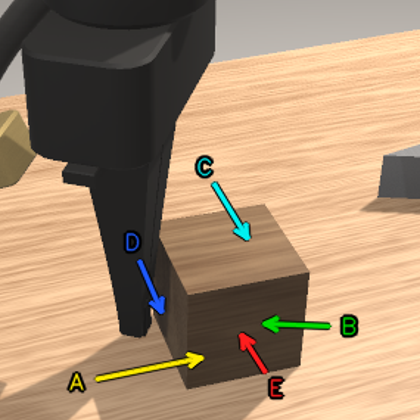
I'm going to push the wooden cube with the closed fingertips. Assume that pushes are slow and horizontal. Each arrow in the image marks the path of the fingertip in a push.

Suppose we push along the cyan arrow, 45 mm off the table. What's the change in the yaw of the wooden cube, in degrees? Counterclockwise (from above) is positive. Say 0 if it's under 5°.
-17
